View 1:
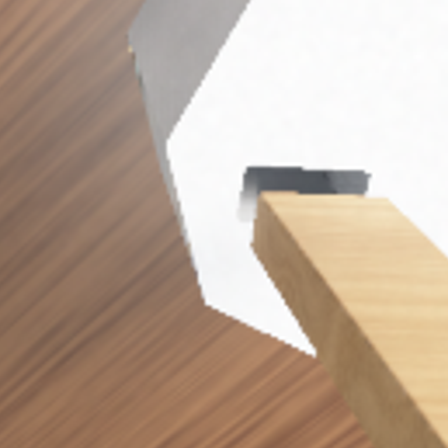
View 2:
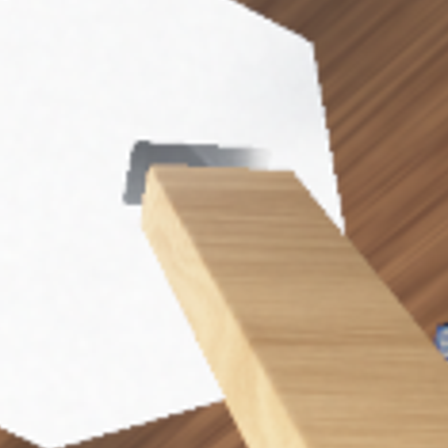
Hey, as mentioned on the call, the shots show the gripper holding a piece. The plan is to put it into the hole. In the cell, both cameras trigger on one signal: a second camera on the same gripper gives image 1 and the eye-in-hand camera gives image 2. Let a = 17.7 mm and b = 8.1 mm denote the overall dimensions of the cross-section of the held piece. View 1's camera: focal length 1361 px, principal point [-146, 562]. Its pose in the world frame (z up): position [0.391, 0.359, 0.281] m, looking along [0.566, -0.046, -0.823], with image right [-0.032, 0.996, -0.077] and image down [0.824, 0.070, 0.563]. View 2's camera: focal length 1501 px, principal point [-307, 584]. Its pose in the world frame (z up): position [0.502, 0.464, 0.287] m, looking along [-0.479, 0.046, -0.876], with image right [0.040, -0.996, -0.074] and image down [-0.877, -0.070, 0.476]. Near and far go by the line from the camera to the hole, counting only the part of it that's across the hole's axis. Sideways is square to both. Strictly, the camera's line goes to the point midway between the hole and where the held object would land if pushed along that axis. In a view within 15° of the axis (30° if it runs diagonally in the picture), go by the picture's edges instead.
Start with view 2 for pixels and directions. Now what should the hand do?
Swing the piece's back end 5° up in the image, pivoting on its tip. Then slide it straight in.
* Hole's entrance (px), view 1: [302, 196]
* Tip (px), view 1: [318, 223]
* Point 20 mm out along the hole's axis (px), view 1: [331, 247]
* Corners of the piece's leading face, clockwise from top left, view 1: [258, 192], [389, 196], [377, 254], [249, 250]
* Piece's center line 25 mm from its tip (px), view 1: [364, 280]
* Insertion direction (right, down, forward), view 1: [0.08, -0.56, 0.82]
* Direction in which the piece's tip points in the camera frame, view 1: [0.07, -0.49, 0.87]
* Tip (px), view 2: [216, 199]
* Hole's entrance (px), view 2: [196, 176]
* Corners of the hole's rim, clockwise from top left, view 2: [132, 140], [273, 148], [258, 212], [121, 204]
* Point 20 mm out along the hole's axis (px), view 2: [232, 215]
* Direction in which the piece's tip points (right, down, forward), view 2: [0.08, -0.55, 0.83]
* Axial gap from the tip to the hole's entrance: 11.4 mm
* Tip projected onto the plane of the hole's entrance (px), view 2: [196, 177]
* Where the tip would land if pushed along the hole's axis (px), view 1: [302, 195]
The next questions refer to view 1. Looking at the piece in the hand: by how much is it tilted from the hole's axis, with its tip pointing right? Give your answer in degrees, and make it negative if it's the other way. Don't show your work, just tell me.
-3
